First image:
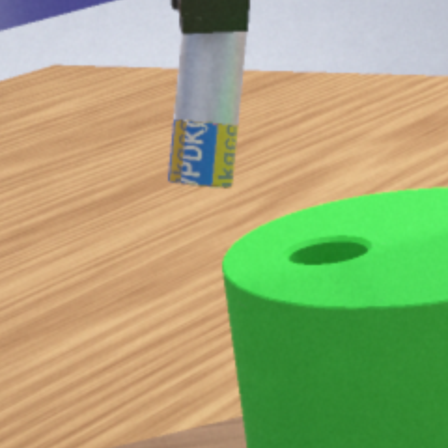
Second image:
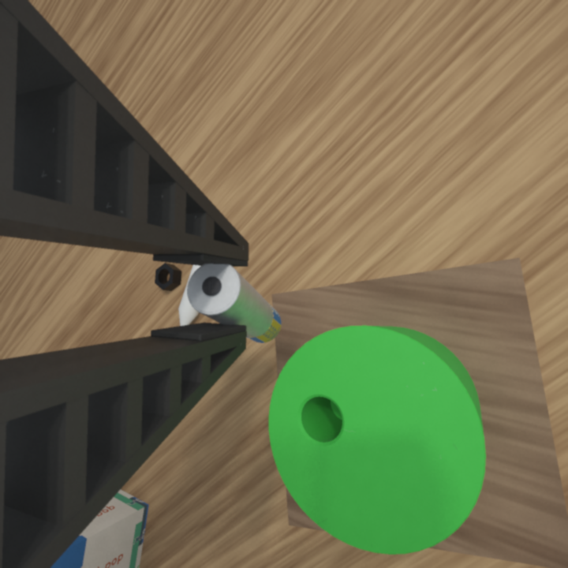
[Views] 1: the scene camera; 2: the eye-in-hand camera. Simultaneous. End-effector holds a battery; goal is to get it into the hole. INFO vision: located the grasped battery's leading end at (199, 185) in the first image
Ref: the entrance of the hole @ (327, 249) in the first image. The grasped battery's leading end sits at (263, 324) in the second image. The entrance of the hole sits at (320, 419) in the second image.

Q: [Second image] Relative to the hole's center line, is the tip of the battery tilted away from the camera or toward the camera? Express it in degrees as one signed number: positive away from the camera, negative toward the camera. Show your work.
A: Tip at (263, 324)
50 mm back along its center line: (212, 287)
If it were straight, that would be at (165, 322)
The difference has a component of 46.5 px toward the camera
At about 3.18 px/mm, that's 46.5 / 3.18 = 14.6 mm
Its back end leans asin(14.6 / 50) = 17° that way, so its tip points away from the camera
So: 17
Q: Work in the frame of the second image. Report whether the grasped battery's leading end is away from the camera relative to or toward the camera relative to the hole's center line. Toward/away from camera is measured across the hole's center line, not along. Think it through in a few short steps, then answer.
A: The second image: tip at (263, 324), hole at (320, 419)
The first image: tip at (199, 185), hole at (327, 249)
Let g be the gap along the axis, d the offset away from the second image's camera, and s the offset downward in the second image
s ≈ -38.4 mm
In the second image it looks 1.2 mm out along the axis: 0.42 g + 0.86 d + 0.29 s = 1.2
In the first image it looks 17.4 mm out along the axis: 0.95 g - 0.14 d - 0.27 s = 17.4
Solving: g = 8.9 mm, d = 10.0 mm
So: away
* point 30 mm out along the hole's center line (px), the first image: (310, 104)
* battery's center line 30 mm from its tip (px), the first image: (212, 49)
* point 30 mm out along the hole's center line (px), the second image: (283, 442)
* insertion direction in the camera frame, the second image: [0.45, 0.11, 0.89]
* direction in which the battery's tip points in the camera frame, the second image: [0.20, 0.29, 0.94]
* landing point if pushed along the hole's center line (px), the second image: (273, 324)
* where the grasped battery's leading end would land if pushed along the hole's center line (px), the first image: (205, 222)
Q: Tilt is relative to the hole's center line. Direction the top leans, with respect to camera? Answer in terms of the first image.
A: Away from the camera.
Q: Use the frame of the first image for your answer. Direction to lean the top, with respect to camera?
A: Toward the camera.
